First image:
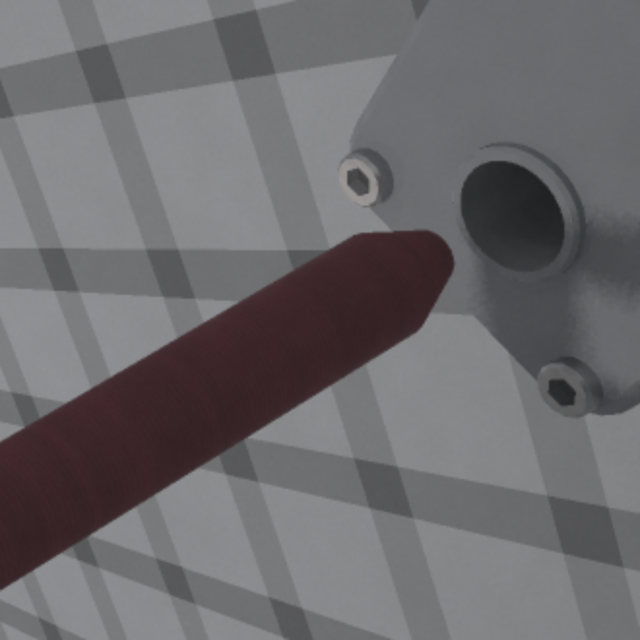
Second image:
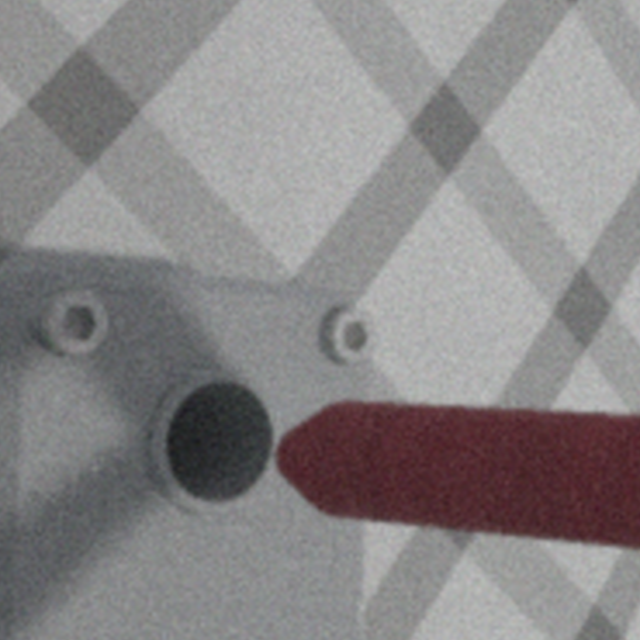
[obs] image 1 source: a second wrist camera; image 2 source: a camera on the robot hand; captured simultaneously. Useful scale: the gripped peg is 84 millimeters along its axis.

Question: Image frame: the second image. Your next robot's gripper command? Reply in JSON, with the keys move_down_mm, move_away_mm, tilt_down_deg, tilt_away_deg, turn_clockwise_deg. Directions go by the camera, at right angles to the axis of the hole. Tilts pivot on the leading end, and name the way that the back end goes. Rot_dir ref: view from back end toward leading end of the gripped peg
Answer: {"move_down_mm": -0.7, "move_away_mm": -0.7, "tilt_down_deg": 0, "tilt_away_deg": 0, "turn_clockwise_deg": 0}
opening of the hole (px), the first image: (510, 217)
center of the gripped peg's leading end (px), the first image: (431, 255)
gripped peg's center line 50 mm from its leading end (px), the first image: (29, 497)
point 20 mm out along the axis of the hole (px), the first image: (367, 304)
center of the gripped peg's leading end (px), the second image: (298, 455)
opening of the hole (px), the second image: (221, 442)
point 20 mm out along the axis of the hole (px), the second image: (355, 451)
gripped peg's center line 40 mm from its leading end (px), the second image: (610, 479)
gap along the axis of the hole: 1.11 cm
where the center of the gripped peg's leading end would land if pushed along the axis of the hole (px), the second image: (226, 449)
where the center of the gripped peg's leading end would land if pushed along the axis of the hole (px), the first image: (510, 208)

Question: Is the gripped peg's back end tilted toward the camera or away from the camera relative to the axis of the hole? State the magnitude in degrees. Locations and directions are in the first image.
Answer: 0.0°
